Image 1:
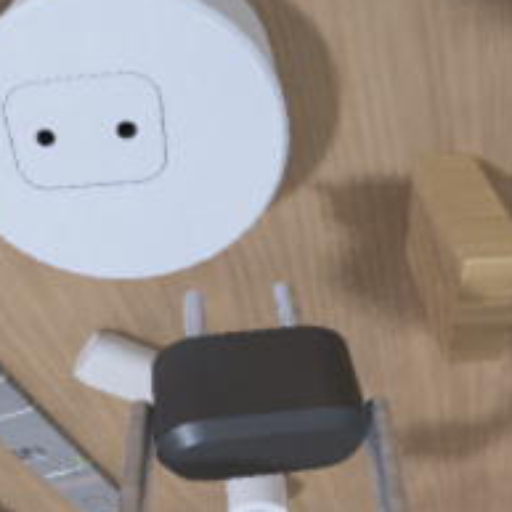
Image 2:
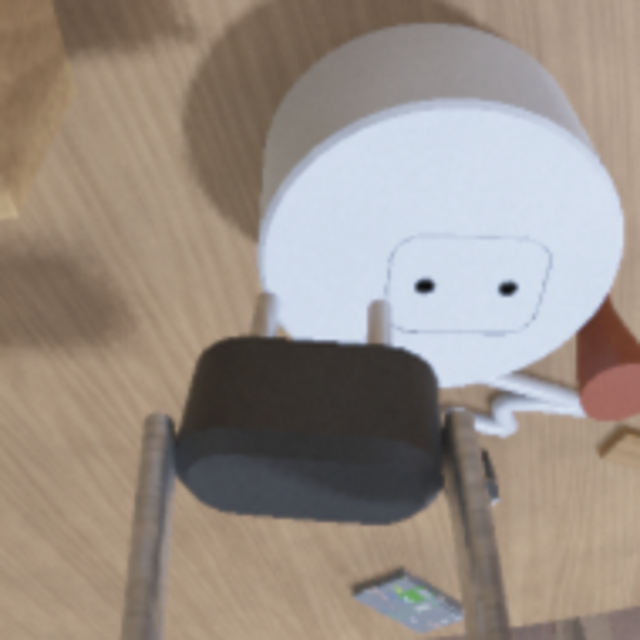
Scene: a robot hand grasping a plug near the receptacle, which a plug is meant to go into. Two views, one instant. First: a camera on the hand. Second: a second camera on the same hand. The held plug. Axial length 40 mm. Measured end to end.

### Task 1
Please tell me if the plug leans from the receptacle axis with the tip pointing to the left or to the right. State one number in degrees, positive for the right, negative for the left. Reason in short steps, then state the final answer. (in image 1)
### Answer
Tip at [237, 291]
30 mm back along its center line: [258, 409]
If it were straight, that would be at [244, 406]
The difference has a component of 15.0 px to the right
At about 5.54 px/mm, that's 15.0 / 5.54 = 2.7 mm
Its back end leans asin(2.7 / 30) = 5° that way, so its tip points to the left
Answer: -5

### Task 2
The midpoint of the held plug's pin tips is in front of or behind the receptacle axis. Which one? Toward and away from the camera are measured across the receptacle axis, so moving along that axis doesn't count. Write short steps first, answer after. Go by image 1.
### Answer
Image 1: tip at [237, 291], receptacle at [85, 133]
Image 2: tip at [324, 303], receptacle at [466, 287]
Let g be the gap along the axis, d the offset away from image 1's camera, and s the offset to the right in image 1
s ≈ 36.4 mm
In image 1 it looks 21.3 mm out along the axis: 0.49 g + 0.84 d - 0.22 s = 21.3
In image 2 it looks -2.6 mm out along the axis: 0.68 g - 0.65 d - 0.35 s = -2.6
Solving: g = 31.0 mm, d = 16.8 mm
Answer: behind

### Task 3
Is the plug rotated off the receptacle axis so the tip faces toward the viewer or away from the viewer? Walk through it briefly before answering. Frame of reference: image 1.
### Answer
Tip at [237, 291]
30 mm back along its center line: [258, 409]
If it were straight, that would be at [244, 406]
The difference has a component of 3.0 px away from the viewer
At about 3.52 px/mm, that's 3.0 / 3.52 = 0.9 mm
Its back end leans asin(0.9 / 30) = 2° that way, so its tip points toward the viewer
Answer: toward

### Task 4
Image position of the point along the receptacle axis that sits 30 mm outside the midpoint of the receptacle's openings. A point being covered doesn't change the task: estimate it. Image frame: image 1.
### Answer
[62, 207]

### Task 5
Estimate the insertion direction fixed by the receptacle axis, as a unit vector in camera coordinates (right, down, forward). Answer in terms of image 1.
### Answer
[-0.03, -0.78, 0.62]

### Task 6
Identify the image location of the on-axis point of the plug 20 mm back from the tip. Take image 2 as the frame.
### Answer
[316, 387]

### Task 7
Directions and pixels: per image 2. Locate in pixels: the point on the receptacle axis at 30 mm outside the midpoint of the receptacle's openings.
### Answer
[488, 389]

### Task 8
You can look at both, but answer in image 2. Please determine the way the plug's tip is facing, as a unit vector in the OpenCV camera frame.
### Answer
[0.11, -0.73, 0.67]

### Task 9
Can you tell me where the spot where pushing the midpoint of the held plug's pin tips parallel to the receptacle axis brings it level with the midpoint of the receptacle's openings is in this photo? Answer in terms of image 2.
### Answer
[321, 198]

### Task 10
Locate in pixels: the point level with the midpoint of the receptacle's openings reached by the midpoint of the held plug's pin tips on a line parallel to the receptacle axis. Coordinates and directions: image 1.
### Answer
[232, 207]

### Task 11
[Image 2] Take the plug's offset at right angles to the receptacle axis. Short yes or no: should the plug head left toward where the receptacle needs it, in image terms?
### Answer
No

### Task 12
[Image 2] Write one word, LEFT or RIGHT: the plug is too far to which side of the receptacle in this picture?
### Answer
LEFT
